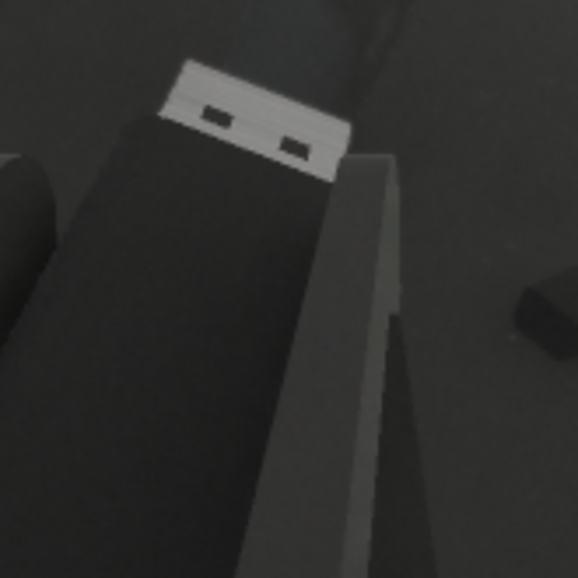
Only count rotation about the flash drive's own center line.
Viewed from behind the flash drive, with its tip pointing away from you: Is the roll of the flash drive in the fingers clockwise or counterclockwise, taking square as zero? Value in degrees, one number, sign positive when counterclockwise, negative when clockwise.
-23.1
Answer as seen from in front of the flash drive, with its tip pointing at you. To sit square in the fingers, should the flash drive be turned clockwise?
Yes
